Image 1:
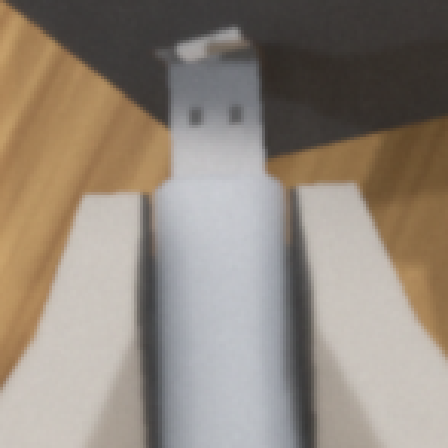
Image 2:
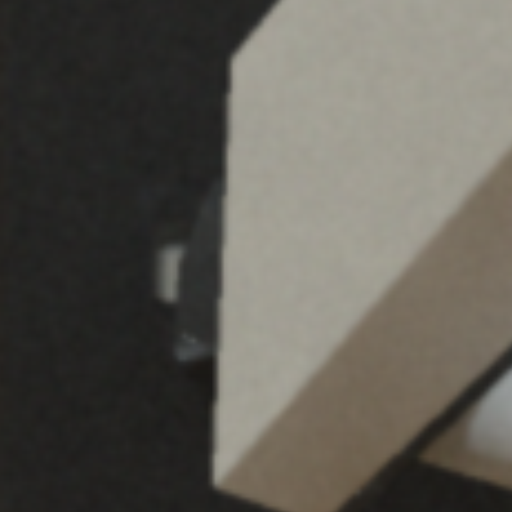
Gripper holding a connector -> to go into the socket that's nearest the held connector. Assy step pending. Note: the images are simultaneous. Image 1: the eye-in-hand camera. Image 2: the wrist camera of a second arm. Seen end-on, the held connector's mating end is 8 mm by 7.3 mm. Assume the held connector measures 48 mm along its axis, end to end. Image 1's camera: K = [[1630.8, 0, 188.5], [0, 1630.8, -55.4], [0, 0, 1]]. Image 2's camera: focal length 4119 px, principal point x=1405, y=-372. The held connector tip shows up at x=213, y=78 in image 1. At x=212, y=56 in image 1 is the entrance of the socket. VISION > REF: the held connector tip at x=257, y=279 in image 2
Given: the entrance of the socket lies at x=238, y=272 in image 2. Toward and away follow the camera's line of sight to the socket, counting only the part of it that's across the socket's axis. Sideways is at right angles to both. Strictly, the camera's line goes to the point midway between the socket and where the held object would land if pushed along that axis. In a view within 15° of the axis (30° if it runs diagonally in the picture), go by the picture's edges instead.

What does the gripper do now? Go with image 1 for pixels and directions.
Turn the connector 25 degrees counterclockwise, as seen from its back end. Then push it straight in.

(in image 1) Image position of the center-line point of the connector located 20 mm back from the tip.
x=223, y=284

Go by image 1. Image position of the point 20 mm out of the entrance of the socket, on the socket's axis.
x=223, y=260

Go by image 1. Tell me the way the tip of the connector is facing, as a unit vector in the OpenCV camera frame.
[-0.03, -0.84, 0.54]

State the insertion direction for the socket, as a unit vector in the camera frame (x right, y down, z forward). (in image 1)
[-0.04, -0.85, 0.53]

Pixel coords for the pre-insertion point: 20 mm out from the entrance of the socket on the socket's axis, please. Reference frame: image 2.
x=423, y=325

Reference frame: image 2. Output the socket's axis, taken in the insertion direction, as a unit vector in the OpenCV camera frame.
[-0.62, 0.01, 0.78]

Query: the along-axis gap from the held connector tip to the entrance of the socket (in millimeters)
2.2

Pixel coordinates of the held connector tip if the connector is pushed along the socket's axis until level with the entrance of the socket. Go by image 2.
x=238, y=273

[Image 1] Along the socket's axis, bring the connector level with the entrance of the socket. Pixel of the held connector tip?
x=212, y=56

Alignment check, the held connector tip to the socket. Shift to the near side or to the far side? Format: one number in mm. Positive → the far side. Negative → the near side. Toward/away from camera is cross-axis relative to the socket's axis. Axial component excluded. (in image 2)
0.0
